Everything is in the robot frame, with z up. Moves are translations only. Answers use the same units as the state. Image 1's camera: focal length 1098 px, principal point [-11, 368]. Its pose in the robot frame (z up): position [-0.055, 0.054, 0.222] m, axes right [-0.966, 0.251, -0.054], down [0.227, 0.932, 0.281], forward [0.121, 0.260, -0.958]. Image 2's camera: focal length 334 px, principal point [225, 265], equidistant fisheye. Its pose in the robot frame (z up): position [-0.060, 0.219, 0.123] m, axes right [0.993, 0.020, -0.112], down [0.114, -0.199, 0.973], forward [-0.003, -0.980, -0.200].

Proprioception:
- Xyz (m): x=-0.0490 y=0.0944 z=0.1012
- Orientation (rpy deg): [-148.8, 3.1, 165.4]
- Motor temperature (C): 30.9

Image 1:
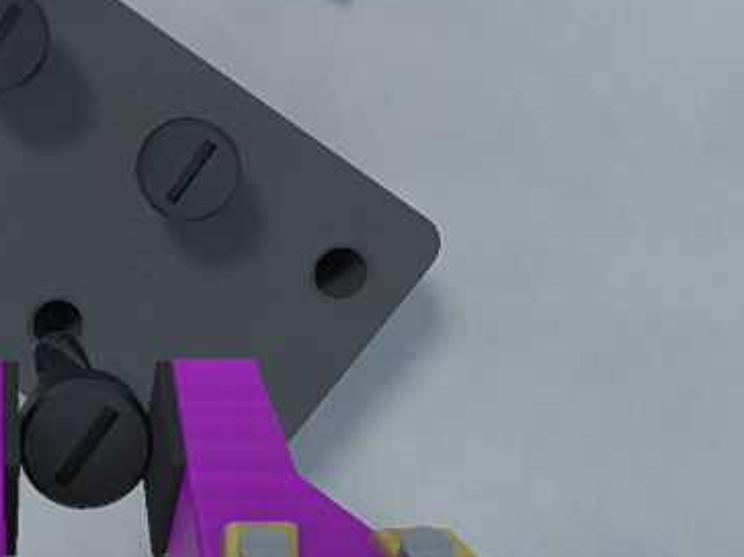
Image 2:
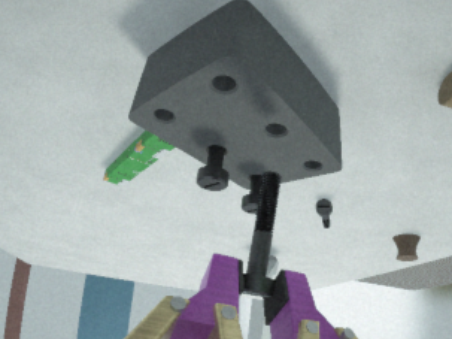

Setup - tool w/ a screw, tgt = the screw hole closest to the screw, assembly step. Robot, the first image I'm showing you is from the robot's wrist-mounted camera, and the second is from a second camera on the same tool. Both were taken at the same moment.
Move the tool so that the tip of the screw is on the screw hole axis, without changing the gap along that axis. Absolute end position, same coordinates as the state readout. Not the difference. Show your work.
Now at x=-0.0490 y=0.0944 z=0.1012
Move by x=0.0003 y=0.0008 z=0.0000
x: -0.0490 + 0.0003 = -0.0487
y: 0.0944 + 0.0008 = 0.0952
z: 0.1012 + 0.0000 = 0.1012
=> x=-0.0487 y=0.0952 z=0.1012
